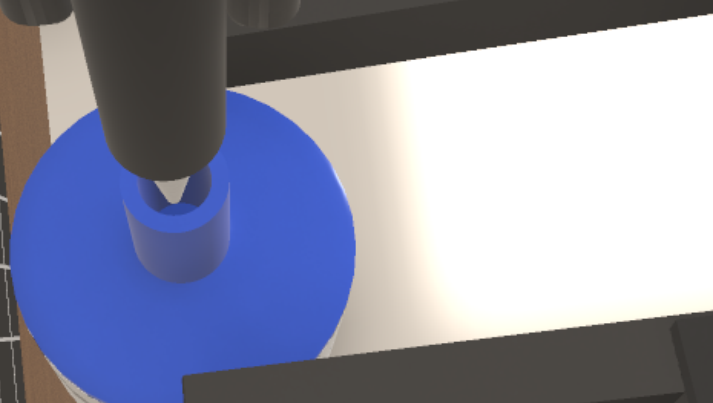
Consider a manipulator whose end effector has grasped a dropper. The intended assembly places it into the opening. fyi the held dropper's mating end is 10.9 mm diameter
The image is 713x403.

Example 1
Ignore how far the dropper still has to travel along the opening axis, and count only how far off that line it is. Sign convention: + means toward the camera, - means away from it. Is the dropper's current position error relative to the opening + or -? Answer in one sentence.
The error is +.
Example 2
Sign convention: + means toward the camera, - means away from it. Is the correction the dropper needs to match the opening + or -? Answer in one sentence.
The correction is -.
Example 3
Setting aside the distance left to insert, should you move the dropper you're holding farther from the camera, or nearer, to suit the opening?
Farther
